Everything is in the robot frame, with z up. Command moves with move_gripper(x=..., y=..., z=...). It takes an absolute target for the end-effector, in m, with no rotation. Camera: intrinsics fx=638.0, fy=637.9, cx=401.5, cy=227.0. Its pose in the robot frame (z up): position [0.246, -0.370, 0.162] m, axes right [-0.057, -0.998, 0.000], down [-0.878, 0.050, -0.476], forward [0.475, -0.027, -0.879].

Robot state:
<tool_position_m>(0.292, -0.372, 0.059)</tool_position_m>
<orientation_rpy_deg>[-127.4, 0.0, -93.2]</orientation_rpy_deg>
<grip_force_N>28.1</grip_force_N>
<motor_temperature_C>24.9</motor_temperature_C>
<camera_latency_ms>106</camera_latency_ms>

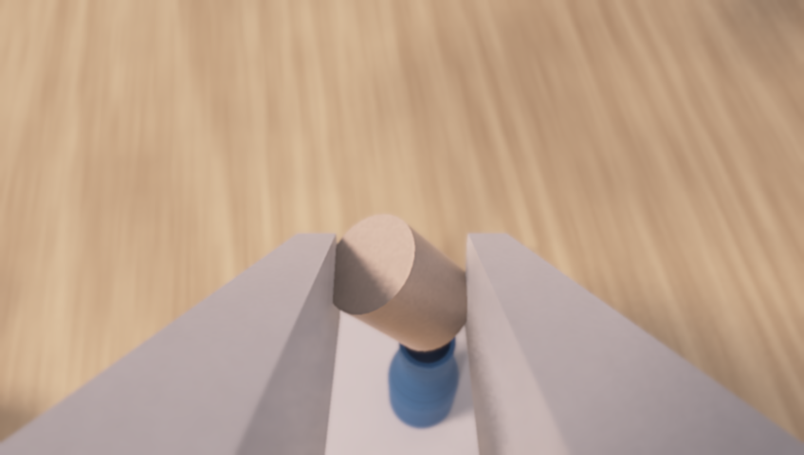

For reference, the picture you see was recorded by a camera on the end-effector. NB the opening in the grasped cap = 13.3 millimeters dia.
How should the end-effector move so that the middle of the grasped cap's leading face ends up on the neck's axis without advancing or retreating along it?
move_gripper(x=0.292, y=-0.372, z=0.059)
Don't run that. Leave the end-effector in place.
move_gripper(x=0.292, y=-0.372, z=0.059)
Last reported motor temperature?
24.9 C
